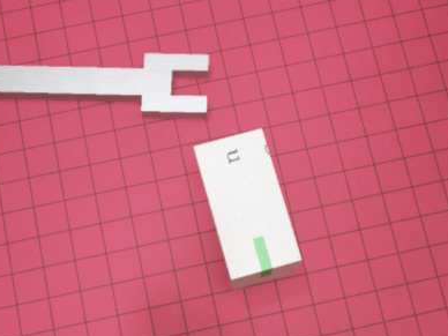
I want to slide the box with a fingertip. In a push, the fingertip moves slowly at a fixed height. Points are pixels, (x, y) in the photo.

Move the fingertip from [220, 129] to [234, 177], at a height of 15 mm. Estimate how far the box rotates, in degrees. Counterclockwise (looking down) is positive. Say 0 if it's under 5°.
0
